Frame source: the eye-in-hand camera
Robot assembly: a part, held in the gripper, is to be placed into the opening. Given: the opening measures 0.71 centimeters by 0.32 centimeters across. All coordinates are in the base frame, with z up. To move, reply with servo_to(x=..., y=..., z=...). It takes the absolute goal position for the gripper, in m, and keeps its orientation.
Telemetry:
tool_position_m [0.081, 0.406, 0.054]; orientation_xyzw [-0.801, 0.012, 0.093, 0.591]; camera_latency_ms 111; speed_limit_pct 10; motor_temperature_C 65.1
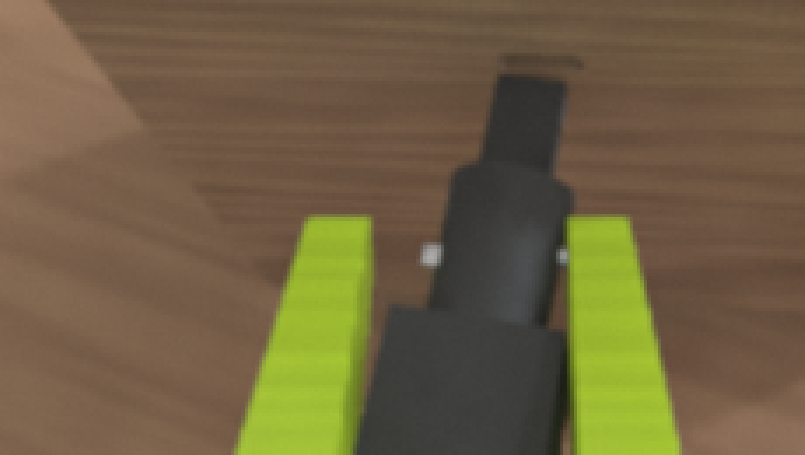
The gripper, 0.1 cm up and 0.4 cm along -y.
servo_to(x=0.081, y=0.402, z=0.055)
